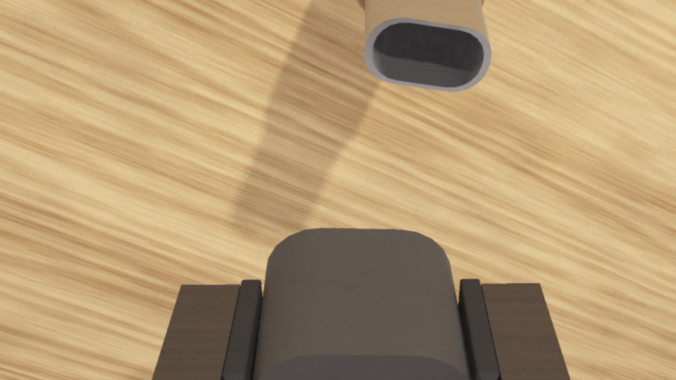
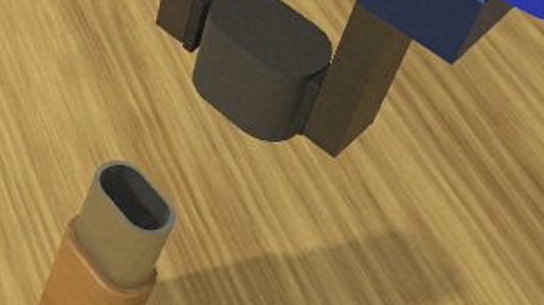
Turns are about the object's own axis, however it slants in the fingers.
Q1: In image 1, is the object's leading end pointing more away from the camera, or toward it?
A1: away
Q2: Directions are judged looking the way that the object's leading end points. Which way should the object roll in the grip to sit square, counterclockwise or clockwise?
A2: counterclockwise
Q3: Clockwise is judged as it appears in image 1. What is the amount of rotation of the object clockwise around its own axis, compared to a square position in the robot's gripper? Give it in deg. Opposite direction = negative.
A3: 2.7
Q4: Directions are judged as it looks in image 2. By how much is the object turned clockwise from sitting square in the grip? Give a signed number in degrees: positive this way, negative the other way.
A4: 2.7
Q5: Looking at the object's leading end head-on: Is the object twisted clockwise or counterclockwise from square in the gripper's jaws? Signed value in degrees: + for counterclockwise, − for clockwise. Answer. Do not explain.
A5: 2.7
